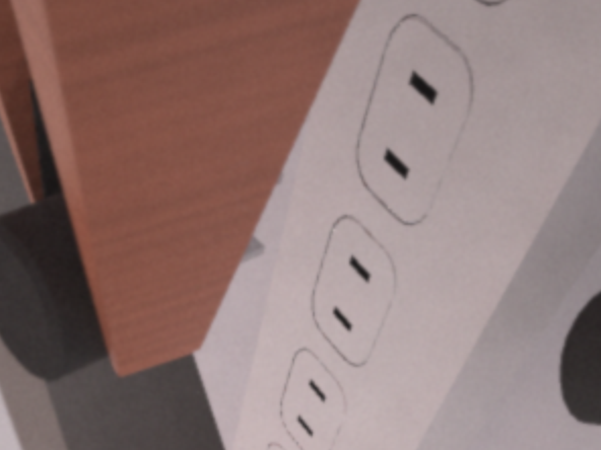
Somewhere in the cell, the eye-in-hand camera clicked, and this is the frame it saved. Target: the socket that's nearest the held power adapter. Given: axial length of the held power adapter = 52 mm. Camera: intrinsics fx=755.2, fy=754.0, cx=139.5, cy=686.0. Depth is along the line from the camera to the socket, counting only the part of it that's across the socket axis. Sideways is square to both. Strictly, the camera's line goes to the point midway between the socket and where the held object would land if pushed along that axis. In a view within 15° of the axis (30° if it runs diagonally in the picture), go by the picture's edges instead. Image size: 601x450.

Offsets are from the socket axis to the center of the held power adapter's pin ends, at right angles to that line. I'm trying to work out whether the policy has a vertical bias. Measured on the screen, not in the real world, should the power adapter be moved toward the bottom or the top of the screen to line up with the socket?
Top
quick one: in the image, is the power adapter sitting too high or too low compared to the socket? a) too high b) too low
b
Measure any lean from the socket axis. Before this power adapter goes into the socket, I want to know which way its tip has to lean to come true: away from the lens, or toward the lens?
Toward the lens
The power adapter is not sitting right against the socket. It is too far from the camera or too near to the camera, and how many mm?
Too far from the camera, by 3.5 mm.
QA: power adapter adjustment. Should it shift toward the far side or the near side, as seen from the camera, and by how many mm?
Near side, 3.5 mm
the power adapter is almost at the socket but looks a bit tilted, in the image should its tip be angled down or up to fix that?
its tip should be angled down.
